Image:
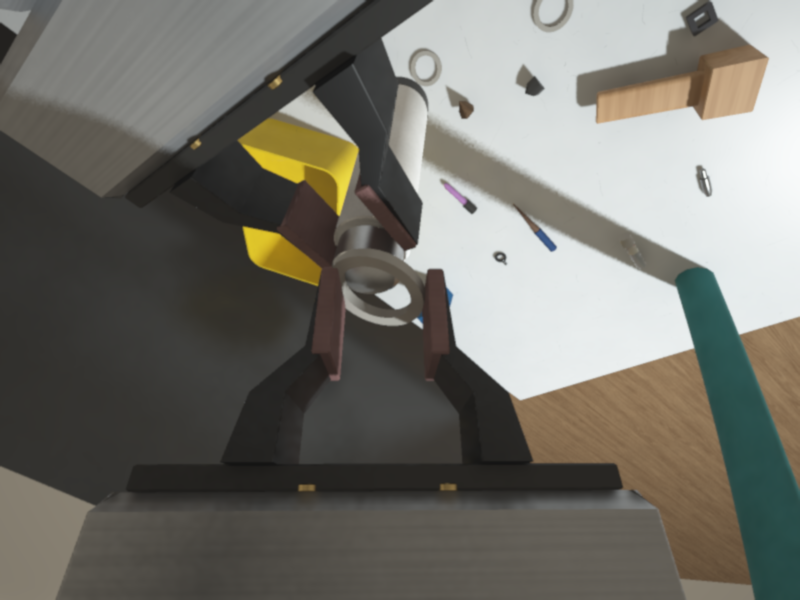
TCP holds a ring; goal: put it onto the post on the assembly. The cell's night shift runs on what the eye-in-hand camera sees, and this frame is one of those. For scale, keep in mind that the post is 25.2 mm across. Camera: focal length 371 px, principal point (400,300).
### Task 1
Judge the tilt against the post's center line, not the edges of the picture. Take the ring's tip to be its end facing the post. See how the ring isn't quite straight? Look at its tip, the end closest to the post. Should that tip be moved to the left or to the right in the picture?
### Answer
Left
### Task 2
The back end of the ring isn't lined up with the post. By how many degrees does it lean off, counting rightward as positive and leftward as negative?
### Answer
-10.9°
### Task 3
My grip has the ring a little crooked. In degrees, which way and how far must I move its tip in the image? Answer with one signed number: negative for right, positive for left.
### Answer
10.9°
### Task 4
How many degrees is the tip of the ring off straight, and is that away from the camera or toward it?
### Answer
4.1°, away from the camera
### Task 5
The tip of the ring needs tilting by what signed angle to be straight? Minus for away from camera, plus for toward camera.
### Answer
+4.1°
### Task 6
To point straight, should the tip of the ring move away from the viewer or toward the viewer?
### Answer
toward
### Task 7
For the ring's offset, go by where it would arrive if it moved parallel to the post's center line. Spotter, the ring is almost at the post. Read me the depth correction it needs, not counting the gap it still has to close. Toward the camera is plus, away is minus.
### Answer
-1.3 mm
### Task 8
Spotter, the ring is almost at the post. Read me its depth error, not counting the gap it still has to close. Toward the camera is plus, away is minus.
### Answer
+1.3 mm
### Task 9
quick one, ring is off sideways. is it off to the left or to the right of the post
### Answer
to the right
